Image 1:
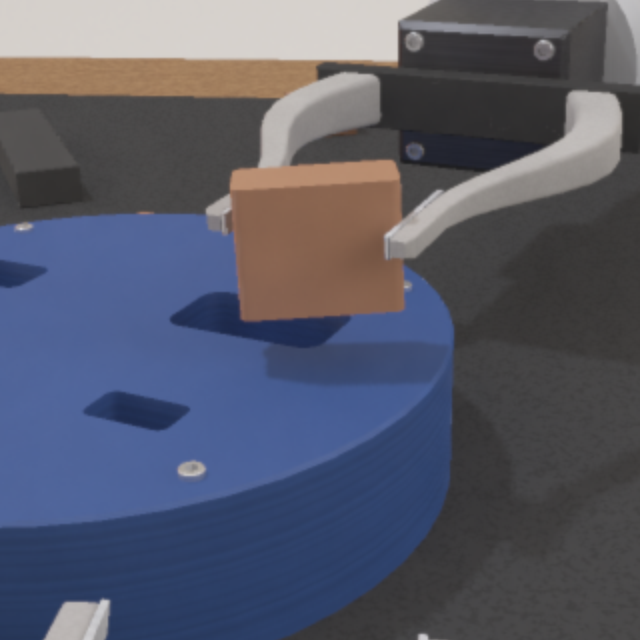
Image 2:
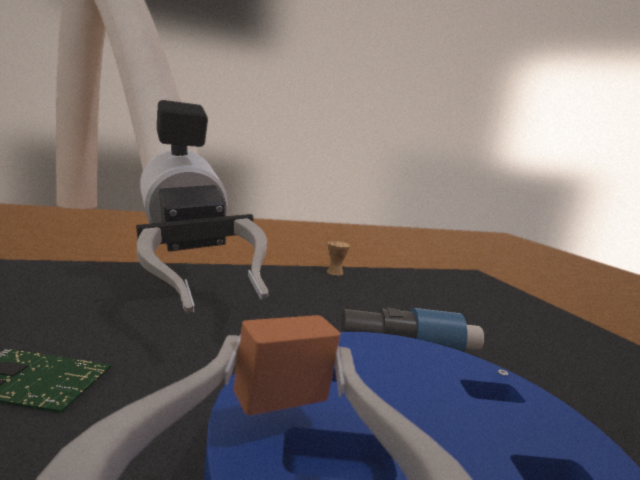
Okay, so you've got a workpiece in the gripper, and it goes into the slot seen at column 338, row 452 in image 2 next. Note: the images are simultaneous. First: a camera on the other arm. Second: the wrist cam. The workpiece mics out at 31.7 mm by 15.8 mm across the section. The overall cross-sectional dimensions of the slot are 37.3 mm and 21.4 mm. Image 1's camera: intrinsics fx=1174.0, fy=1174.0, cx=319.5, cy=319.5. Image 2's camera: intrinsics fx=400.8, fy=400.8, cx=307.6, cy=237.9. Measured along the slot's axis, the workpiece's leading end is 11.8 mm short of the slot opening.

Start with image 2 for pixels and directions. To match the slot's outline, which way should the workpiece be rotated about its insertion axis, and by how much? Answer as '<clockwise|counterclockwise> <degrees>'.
clockwise 27.5
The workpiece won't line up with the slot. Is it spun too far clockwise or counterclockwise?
It's spun 27.5° too far counterclockwise.
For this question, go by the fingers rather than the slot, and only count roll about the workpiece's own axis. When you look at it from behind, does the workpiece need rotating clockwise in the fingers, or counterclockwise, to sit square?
clockwise
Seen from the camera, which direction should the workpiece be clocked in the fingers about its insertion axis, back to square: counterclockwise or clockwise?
clockwise
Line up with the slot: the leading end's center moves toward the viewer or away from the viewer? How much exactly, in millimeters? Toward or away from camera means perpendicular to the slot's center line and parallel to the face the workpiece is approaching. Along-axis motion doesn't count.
Toward, 10.1 mm
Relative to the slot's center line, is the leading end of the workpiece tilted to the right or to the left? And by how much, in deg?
Left, 2.6°
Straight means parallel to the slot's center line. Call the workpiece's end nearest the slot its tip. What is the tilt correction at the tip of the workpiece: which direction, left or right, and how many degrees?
Right, 2.6°
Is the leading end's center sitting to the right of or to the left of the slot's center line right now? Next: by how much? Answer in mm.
Left, 22.3 mm
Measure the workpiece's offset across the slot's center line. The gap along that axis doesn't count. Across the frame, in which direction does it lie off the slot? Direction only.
left
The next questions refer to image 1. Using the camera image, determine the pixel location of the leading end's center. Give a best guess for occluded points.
(322, 302)
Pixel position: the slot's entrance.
(259, 318)
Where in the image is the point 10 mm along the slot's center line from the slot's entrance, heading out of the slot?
(258, 275)
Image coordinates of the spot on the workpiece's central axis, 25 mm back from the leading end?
(314, 179)
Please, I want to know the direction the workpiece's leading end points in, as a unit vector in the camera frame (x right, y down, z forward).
[0.06, 0.93, 0.37]
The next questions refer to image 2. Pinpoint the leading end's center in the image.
(281, 394)
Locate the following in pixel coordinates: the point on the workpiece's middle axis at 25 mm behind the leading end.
(291, 330)
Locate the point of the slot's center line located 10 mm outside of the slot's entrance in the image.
(342, 427)
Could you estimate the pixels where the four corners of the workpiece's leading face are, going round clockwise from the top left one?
(231, 387), (309, 375), (329, 400), (246, 416)
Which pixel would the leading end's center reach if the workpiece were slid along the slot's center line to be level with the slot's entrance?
(278, 422)
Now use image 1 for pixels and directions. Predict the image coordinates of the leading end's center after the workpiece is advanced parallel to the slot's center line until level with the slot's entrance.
(323, 355)
